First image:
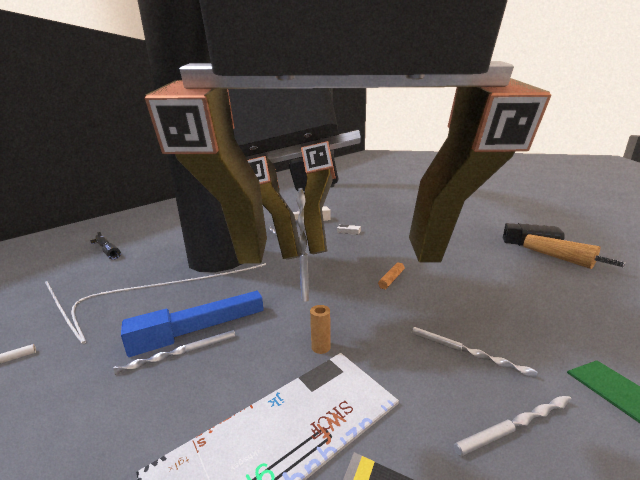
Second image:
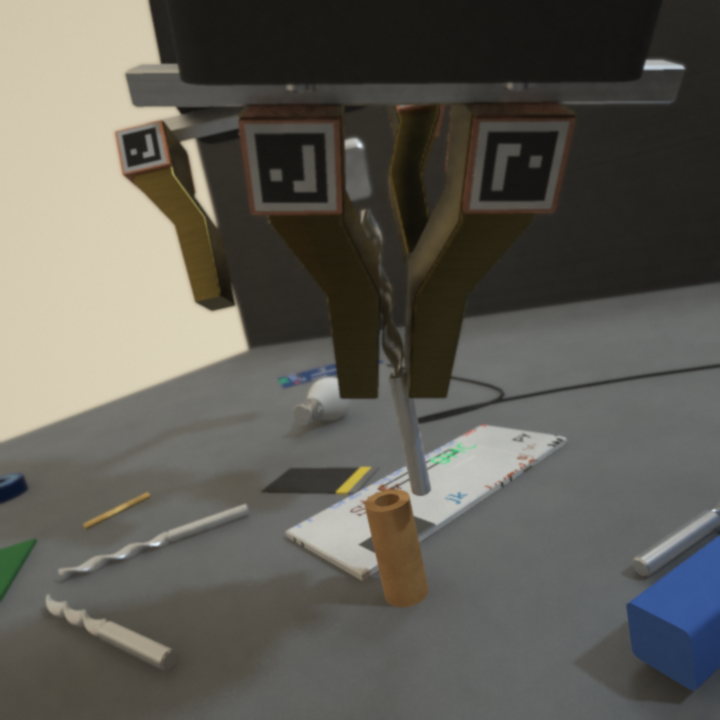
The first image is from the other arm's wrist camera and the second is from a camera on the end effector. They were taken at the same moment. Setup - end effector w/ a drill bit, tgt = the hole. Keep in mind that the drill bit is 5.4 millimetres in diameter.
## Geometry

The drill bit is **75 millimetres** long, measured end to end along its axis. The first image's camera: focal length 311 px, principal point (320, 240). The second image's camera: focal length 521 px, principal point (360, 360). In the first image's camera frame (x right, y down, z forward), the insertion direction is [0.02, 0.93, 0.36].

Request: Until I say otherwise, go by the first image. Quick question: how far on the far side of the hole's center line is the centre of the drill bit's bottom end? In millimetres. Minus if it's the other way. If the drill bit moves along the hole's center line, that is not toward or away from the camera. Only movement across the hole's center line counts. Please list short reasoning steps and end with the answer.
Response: The first image: bottom at (305, 300), hole at (320, 310)
The second image: bottom at (421, 492), hole at (386, 500)
Let g be the gap along the axis, d the offset away from the first image's camera, and s the offset to the right in the first image
s ≈ -9.6 mm
In the first image it looks 6.9 mm out along the axis: 0.83 g + 0.55 d + 0.02 s = 6.9
In the second image it looks 0.1 mm out along the axis: 0.9 g - 0.43 d = 0.1
Solving: g = 3.6 mm, d = 7.4 mm
So: 7.4
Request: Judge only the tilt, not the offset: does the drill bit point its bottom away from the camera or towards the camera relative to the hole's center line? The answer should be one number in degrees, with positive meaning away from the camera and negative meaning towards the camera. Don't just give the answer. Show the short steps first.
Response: Bottom at (305, 300)
50 mm back along its center line: (302, 229)
If it were straight, that would be at (302, 230)
The difference has a component of 0.7 px away from the camera
At about 0.53 px/mm, that's 0.7 / 0.53 = 1.3 mm
Its rear end leans asin(1.3 / 50) = 1° that way, so its bottom points towards the camera
So: -1
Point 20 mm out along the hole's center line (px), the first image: (319, 283)
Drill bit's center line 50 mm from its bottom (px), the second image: (385, 312)
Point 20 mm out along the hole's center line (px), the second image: (372, 434)
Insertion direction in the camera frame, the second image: [0.21, 0.96, 0.18]
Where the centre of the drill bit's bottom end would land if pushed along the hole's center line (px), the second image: (424, 504)
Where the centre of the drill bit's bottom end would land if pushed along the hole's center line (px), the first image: (305, 304)
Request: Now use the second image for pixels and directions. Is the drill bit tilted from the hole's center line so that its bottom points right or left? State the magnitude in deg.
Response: 0 degrees
